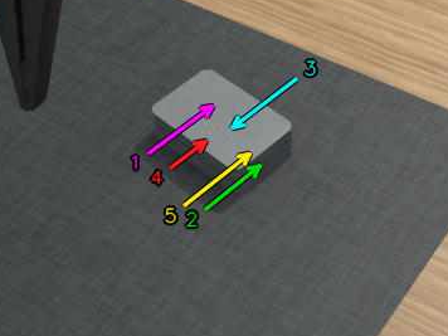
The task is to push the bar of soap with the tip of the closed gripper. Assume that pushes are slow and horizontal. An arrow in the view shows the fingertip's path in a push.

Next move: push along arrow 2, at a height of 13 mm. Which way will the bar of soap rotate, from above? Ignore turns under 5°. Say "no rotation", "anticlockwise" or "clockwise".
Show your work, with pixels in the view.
The push goes from [206, 208] to [259, 166].
In the view, it goes mostly right.
The center of mass is at [222, 130].
The push's line passes below the center of mass.
Pushing right, below the center of mass, turns it counterclockwise.
Answer: anticlockwise
